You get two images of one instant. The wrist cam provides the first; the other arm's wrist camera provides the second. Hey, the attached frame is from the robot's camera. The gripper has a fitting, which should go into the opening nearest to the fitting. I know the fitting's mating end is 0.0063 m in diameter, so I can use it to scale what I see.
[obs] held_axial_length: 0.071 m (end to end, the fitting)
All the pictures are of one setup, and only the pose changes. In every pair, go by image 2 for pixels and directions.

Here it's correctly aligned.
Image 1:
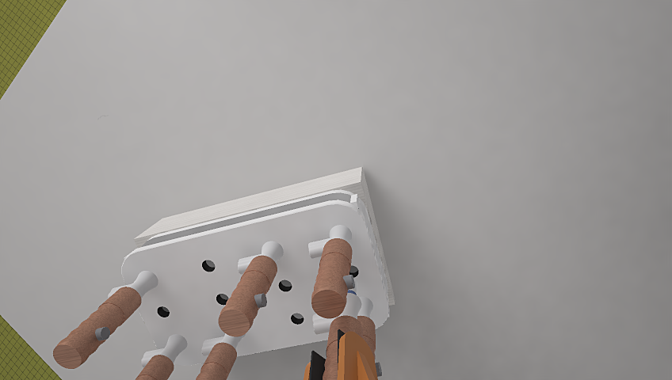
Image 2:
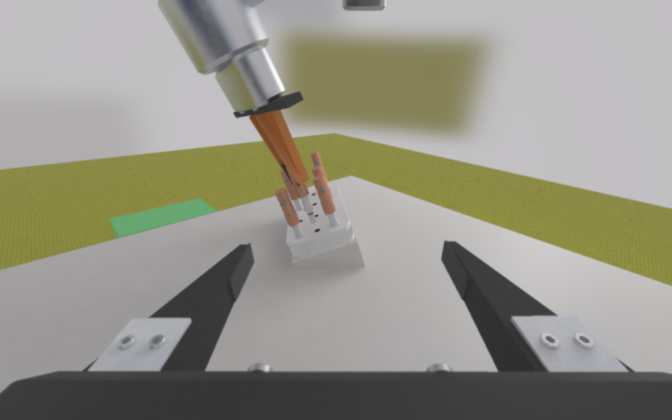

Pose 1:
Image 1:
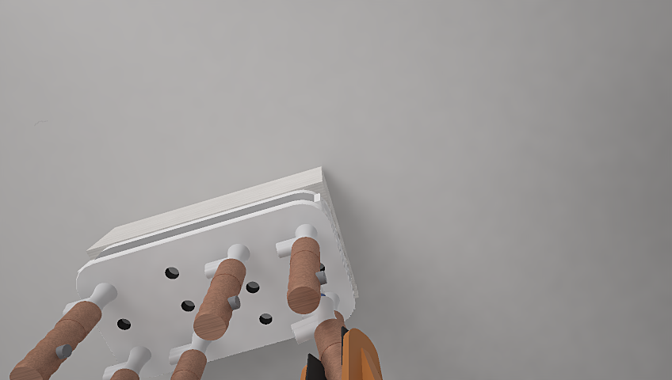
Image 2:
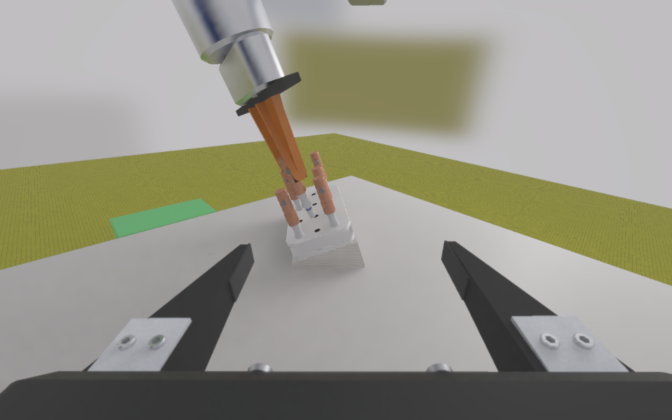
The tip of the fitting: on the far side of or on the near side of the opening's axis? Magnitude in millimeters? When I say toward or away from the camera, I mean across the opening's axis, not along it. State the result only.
far side, 1.5 mm
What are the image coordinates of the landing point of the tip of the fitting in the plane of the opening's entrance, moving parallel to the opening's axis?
(317, 229)
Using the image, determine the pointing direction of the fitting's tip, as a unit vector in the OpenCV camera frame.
[0.32, 0.75, 0.58]

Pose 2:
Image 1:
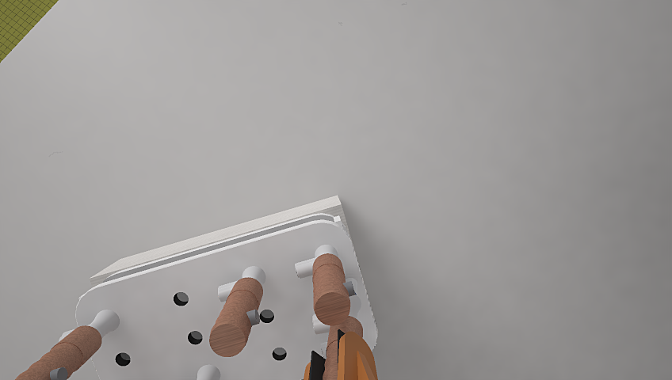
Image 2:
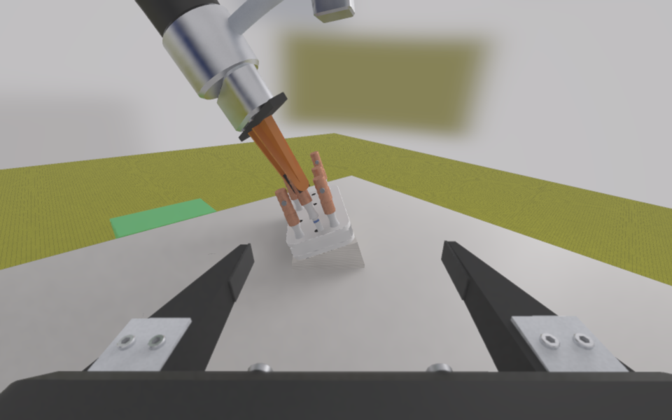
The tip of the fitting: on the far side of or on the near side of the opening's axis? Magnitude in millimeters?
near side, 7.6 mm
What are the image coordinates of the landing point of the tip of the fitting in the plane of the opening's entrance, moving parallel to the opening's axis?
(321, 232)
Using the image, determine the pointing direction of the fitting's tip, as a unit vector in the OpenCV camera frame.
[0.42, 0.87, 0.26]

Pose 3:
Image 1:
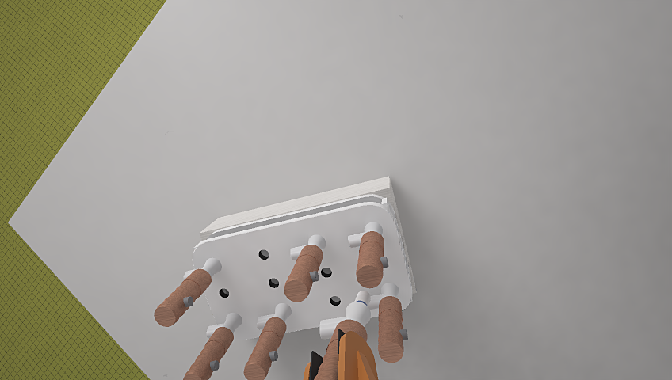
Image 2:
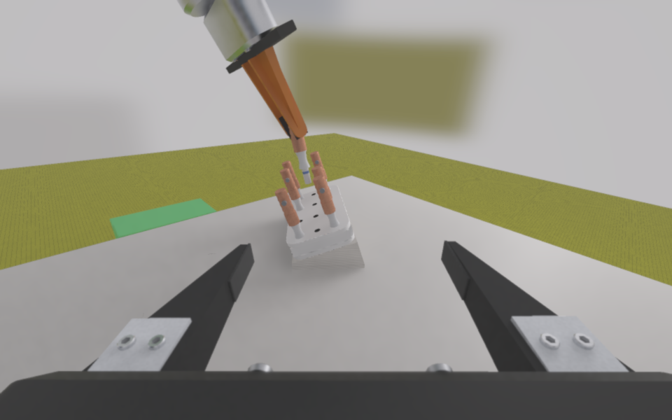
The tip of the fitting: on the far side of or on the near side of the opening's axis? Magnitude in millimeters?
far side, 4.5 mm
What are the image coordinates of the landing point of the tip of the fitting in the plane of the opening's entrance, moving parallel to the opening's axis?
(324, 225)
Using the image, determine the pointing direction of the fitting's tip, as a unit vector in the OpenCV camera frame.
[0.19, 0.91, 0.38]

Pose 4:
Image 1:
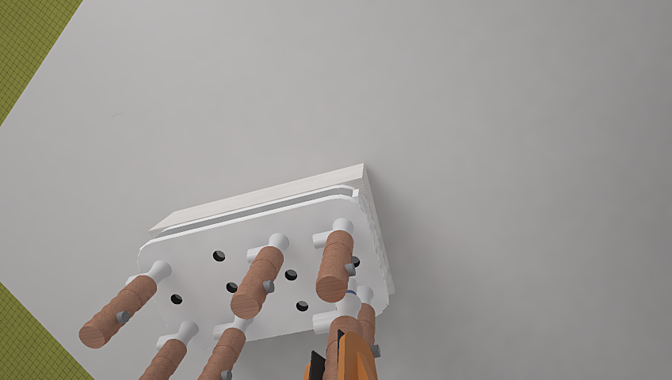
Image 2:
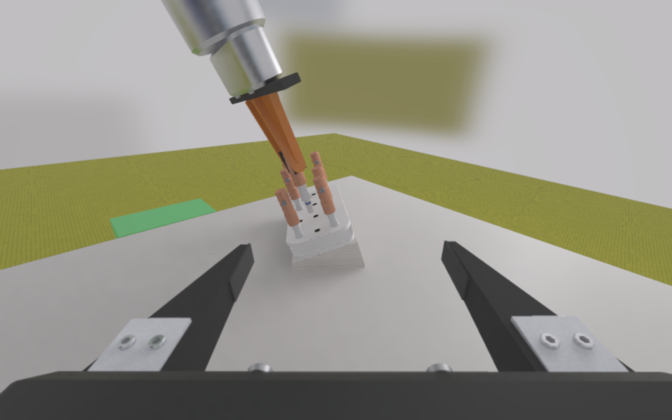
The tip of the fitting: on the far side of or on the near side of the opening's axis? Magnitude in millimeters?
near side, 0.5 mm
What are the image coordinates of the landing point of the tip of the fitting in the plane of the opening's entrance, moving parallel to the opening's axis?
(318, 230)
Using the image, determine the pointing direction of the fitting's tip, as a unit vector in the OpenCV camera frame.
[0.28, 0.85, 0.45]

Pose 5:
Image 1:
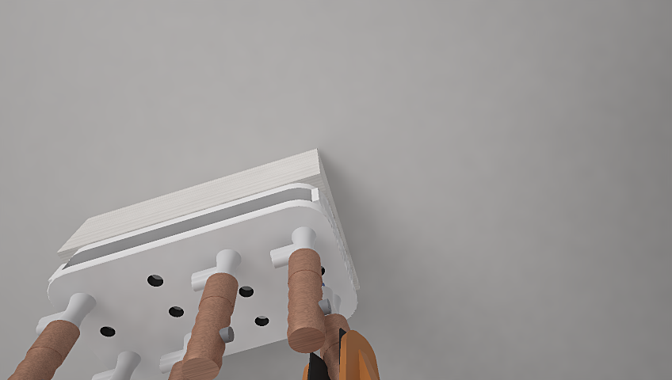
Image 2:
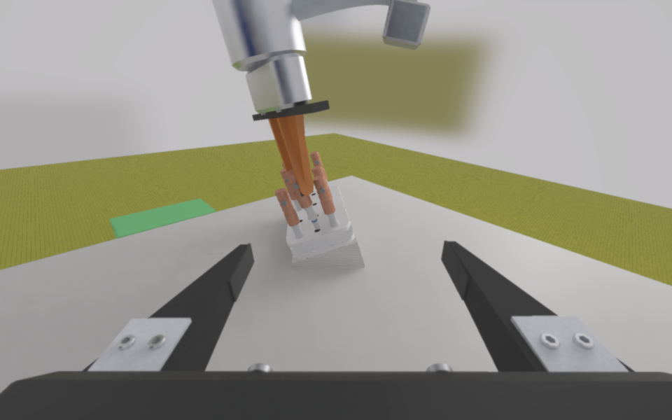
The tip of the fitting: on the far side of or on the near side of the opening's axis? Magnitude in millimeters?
far side, 1.8 mm
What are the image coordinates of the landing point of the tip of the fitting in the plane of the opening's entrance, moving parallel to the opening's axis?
(318, 229)
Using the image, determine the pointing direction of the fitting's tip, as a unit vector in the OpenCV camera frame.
[0.31, 0.75, 0.59]
